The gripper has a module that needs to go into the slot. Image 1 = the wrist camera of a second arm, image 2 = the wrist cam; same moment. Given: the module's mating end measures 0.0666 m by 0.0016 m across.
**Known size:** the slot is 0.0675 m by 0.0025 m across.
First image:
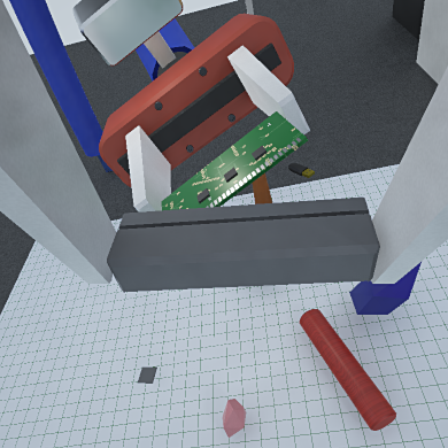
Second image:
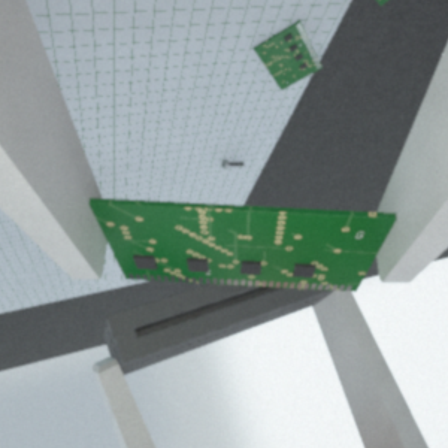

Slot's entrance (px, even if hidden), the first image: (242, 222)
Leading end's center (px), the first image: (233, 194)
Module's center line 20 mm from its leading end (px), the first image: (224, 175)
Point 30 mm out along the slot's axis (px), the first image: (244, 173)
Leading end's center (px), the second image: (240, 283)
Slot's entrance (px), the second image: (236, 298)
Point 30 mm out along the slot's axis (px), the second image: (269, 262)
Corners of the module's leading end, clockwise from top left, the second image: (131, 274), (351, 286), (352, 291), (130, 279)
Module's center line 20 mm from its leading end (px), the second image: (241, 250)
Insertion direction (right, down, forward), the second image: [-0.30, 0.37, 0.88]
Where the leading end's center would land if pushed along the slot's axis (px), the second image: (224, 301)
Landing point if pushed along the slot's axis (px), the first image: (230, 223)

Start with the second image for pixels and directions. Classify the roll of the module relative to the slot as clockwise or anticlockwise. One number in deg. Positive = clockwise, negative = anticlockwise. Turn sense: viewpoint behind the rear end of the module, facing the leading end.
+28

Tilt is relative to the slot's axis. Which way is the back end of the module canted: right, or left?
It's canted left.

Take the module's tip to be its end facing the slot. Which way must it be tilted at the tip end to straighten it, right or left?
left

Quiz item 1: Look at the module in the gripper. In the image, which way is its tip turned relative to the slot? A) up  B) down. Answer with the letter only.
B

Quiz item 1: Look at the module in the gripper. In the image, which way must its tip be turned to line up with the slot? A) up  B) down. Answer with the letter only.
A

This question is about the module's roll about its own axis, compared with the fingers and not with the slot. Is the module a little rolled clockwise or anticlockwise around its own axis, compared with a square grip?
Clockwise

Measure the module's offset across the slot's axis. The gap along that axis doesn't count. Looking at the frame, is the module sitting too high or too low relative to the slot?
Too low

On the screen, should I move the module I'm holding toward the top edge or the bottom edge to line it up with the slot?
top

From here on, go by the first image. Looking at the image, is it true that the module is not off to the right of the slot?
Yes
